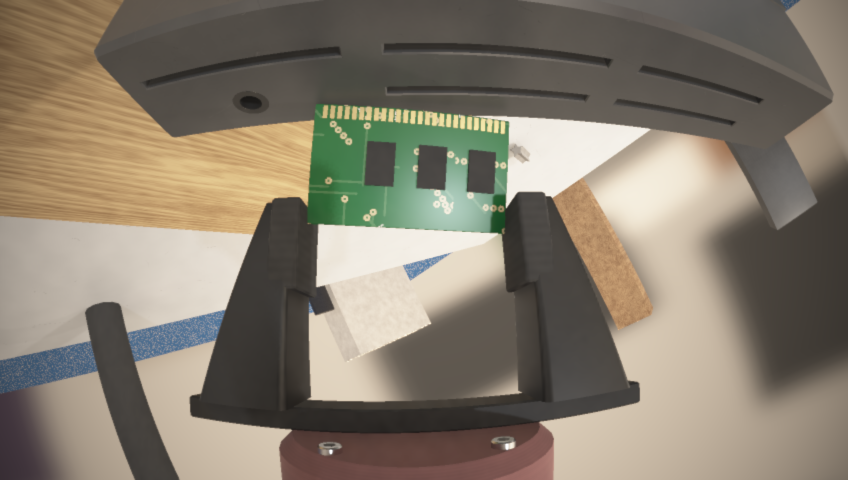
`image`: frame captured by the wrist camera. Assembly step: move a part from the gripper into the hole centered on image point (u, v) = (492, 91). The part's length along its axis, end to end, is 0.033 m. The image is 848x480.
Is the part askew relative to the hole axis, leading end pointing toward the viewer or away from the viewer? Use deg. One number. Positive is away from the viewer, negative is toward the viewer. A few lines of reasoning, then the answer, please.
If it were straight, the part would be seen about 54° from end-on
It's seen about 73° from end-on
Its rear end leans 73 - 54 = 19° away from the viewer, so its leading end points toward the viewer
=> -19
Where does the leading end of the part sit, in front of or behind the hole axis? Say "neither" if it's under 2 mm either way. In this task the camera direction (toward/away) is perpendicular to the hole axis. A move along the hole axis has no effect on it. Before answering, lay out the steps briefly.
Leading end at (415, 110), hole at (492, 91)
Gap along the axis ≈ 1.4 mm
Pushed straight in, it lands at (415, 106)
Its miss has a component of 8.6 px away from the viewer
Scale that way ≈ 2.17 px/mm
Offset = 8.6 / 2.17 = 4.0 mm
=> behind
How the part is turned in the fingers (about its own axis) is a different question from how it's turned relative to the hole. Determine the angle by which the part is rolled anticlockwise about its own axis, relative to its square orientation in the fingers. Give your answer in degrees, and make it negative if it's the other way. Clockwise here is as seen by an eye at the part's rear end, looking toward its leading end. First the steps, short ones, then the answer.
Across its leading end, its midline runs from (319, 104) to (506, 121)
Square in the fingers, that would run from (321, 107) to (509, 119)
So it's rolled about 6° clockwise
=> -6
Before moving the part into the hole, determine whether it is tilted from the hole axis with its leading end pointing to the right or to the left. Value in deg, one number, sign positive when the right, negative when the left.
7
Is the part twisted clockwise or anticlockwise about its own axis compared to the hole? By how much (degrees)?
clockwise, 7°
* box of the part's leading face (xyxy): [318, 103, 507, 122]
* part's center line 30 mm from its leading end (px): (408, 218)
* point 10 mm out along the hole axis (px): (497, 122)
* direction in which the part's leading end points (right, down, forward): [0.06, -1.00, -0.06]
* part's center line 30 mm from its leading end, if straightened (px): (418, 211)
